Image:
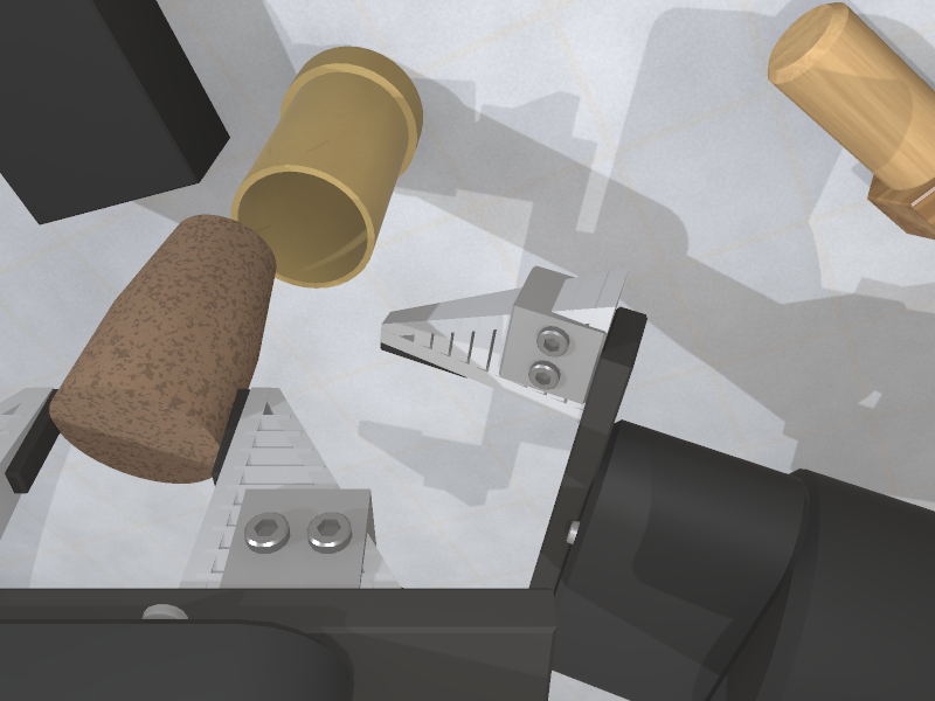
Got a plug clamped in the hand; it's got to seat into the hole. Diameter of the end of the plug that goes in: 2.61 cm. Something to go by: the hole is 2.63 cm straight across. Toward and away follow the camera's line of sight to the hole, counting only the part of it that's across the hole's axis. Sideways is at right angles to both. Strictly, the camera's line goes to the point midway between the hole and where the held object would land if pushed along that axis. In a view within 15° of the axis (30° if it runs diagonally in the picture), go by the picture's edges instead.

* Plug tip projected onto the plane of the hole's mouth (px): (243, 222)
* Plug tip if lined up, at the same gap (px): (287, 262)

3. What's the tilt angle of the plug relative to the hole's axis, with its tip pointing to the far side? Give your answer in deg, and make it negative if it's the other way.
-10

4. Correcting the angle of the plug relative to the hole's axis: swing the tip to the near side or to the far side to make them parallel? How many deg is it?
10° to the far side
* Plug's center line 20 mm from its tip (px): (187, 333)
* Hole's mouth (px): (302, 230)
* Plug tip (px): (225, 254)
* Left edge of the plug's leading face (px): (174, 230)
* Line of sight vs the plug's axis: 51°

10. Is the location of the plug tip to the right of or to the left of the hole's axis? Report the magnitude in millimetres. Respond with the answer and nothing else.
11.0 mm left
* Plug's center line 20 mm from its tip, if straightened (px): (187, 320)
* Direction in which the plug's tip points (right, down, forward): [0.15, -0.76, 0.63]
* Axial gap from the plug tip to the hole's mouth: 11.1 mm
